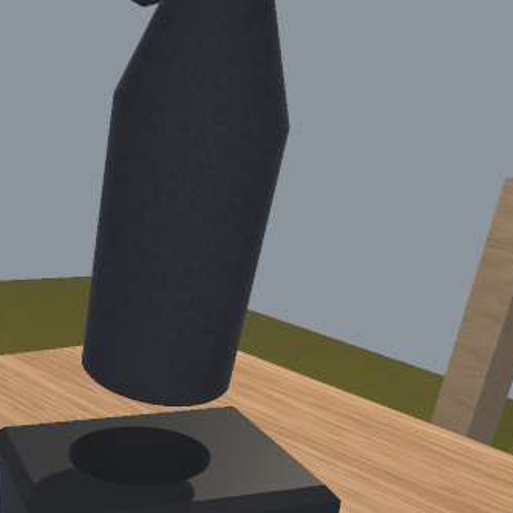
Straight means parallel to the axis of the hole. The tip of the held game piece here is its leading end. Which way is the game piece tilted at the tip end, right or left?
Left
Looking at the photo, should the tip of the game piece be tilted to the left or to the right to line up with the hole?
To the right.
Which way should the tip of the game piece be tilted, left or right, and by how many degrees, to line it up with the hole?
Right, 7 degrees
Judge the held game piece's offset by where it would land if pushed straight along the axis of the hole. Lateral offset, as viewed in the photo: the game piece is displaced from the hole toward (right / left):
Right
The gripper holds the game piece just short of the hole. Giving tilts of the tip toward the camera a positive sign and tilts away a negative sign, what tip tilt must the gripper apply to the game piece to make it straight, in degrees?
+6°
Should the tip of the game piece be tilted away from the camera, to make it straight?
No
